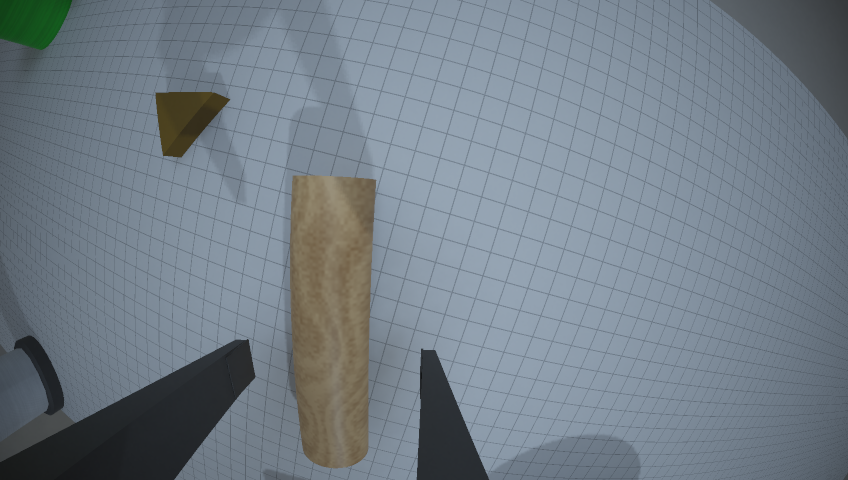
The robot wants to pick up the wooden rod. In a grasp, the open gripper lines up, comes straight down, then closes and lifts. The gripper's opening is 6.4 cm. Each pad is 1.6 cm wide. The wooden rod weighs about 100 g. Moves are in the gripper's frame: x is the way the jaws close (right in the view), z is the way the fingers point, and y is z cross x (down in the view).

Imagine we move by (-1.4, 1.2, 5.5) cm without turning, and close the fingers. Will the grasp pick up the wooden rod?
Yes
